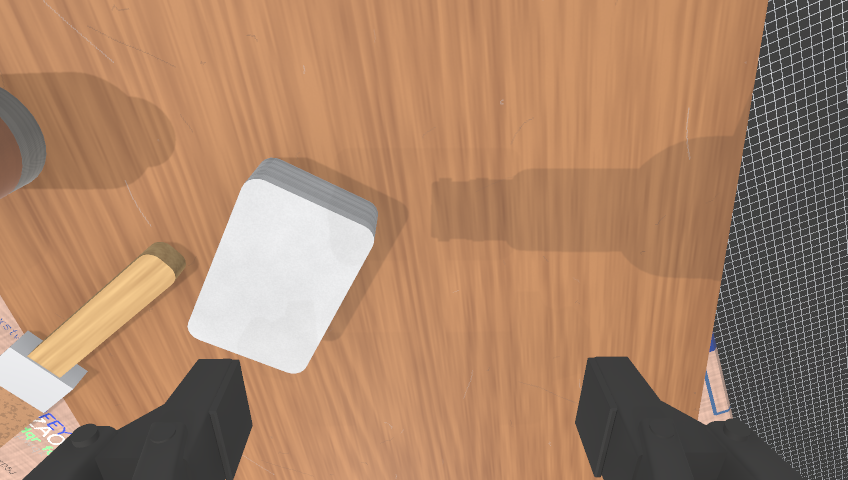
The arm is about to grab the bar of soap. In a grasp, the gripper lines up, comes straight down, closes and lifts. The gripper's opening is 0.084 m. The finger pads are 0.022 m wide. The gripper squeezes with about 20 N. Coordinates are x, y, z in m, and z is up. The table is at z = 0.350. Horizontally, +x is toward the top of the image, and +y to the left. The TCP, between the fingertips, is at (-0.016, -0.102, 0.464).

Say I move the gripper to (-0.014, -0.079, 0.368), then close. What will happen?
A finger hits the bar of soap on the way in.
